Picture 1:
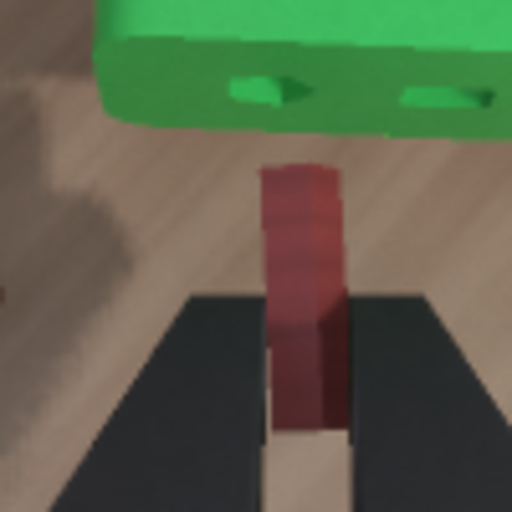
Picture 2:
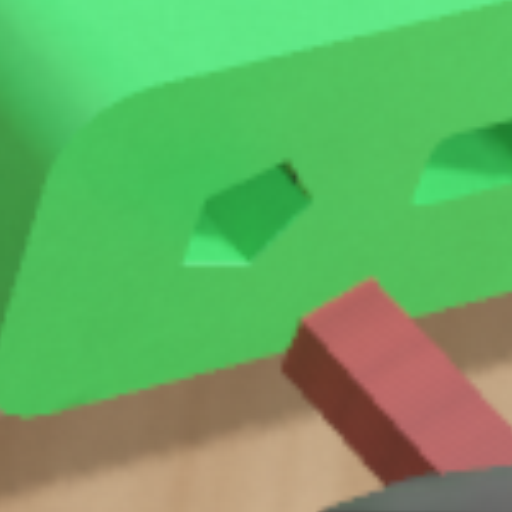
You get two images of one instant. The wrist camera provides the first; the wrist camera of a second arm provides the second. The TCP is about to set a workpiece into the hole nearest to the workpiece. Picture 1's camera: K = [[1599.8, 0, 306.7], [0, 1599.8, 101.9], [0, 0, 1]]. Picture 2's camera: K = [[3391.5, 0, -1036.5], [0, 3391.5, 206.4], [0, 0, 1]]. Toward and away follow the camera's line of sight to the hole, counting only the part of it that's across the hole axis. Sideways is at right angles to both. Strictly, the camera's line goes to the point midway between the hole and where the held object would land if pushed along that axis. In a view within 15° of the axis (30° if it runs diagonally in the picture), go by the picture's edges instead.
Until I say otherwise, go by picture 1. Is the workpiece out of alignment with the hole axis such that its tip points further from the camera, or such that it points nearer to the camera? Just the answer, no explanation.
nearer

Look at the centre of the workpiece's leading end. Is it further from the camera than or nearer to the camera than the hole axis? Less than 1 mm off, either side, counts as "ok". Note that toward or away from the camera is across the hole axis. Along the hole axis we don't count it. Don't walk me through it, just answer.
further

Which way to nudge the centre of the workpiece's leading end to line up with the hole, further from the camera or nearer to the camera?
nearer
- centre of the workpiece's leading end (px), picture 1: [295, 170]
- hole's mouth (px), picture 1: [269, 90]
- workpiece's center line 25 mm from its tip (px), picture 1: [309, 422]
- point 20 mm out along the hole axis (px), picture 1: [263, 287]
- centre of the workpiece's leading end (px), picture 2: [336, 325]
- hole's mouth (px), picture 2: [247, 218]
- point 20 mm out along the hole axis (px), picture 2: [436, 432]
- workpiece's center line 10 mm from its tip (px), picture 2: [438, 437]
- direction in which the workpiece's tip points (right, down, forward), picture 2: [-0.39, -0.68, 0.61]
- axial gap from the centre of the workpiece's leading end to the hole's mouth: 7 mm
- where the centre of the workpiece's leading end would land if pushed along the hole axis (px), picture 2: [272, 252]
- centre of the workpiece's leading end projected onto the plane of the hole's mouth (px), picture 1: [297, 103]

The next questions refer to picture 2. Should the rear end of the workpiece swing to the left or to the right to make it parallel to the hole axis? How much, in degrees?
left, 1 degree
